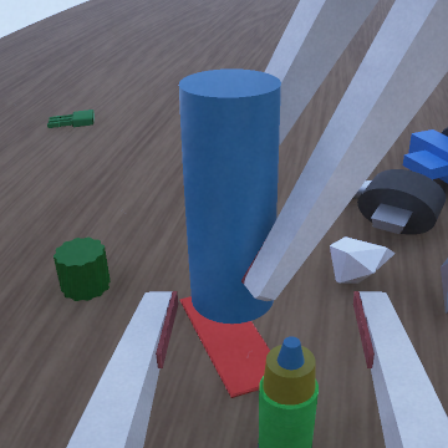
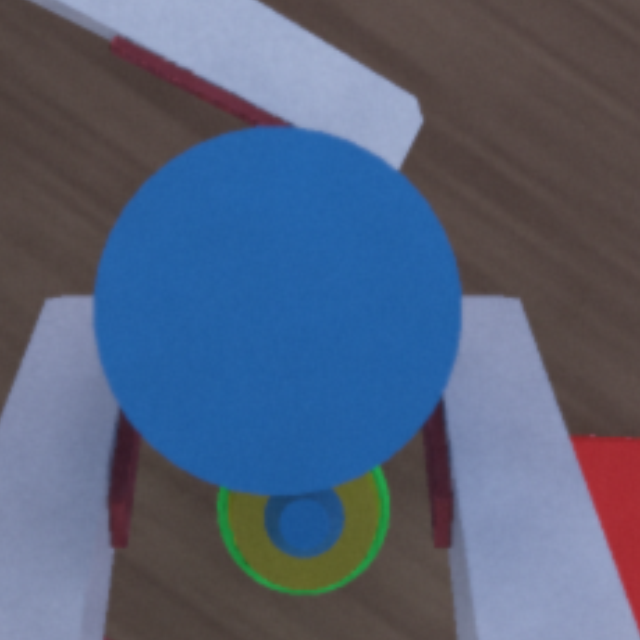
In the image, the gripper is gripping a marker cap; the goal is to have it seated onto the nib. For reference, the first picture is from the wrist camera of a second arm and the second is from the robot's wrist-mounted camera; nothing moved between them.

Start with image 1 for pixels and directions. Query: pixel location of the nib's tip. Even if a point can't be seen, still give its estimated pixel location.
(291, 342)
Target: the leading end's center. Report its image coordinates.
(232, 297)
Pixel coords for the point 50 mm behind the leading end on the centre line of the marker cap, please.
(230, 95)
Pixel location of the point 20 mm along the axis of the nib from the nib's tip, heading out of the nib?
(295, 284)
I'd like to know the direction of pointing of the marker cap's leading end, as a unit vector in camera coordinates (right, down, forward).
[-0.02, 0.81, 0.59]
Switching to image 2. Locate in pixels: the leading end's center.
(283, 324)
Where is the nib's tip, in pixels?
(304, 524)
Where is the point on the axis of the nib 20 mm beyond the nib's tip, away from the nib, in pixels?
(305, 546)
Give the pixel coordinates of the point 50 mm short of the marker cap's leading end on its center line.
(278, 311)
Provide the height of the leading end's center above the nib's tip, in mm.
23.0 mm
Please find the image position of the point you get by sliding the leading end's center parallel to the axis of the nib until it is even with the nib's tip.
(285, 328)
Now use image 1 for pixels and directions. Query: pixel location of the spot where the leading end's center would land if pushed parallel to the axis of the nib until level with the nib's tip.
(234, 366)
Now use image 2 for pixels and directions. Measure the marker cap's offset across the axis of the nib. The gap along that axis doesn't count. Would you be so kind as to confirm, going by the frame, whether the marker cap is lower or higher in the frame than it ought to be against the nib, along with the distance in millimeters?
Higher, 18.3 mm
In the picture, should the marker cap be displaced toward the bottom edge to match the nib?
Yes
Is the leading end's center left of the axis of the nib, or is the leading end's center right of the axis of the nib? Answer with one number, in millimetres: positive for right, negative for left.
-1.8
